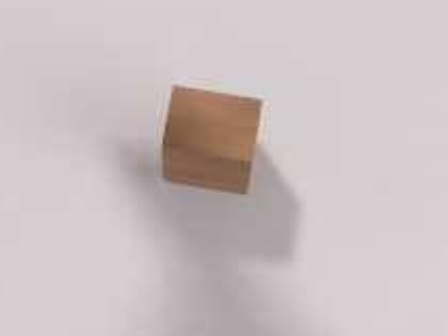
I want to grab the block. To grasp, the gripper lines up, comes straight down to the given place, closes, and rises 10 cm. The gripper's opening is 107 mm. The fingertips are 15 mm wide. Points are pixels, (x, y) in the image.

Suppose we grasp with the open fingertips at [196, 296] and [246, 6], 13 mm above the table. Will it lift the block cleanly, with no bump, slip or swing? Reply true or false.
true
